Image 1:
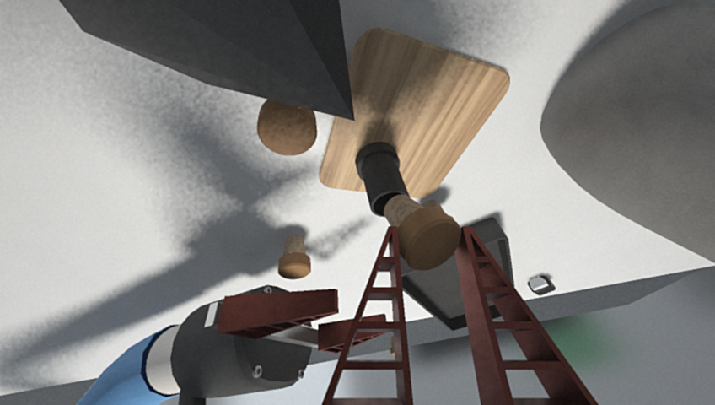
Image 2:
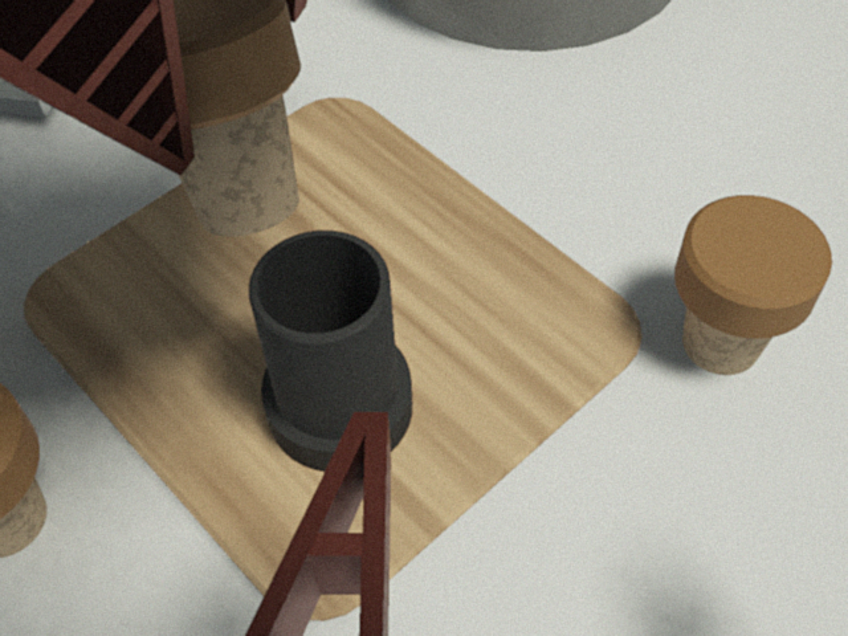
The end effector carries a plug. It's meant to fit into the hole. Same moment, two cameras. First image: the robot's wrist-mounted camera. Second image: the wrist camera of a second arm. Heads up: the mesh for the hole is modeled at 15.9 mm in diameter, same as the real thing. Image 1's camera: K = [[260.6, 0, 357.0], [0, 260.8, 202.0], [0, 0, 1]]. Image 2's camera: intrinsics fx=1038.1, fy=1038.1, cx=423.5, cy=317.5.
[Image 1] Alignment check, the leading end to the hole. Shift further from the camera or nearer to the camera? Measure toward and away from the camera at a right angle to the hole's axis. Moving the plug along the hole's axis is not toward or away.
further
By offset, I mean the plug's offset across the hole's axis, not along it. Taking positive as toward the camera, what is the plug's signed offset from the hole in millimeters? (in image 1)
+8.4 mm
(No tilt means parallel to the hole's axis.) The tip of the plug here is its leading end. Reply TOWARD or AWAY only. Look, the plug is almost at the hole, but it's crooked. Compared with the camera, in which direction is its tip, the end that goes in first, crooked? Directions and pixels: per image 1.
AWAY
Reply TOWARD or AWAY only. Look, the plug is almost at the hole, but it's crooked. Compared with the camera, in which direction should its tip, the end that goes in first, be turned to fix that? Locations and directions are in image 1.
TOWARD
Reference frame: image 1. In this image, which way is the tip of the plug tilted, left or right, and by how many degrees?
Left, 17 degrees
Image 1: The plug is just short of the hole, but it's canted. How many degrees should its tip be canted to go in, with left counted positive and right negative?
-17°
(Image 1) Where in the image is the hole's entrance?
(390, 204)
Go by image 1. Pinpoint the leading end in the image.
(398, 208)
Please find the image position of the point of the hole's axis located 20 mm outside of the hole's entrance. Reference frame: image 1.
(402, 242)
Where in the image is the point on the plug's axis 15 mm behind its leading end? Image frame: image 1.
(418, 229)
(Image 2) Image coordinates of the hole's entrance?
(319, 282)
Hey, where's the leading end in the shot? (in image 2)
(250, 209)
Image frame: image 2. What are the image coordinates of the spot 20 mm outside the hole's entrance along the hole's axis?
(300, 176)
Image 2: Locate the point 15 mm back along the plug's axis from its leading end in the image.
(216, 97)
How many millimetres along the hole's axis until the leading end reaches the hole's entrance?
9.7 mm
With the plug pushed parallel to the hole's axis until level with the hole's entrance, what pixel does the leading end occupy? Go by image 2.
(261, 258)
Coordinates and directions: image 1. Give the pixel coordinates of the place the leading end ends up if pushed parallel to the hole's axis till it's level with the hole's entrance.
(392, 191)
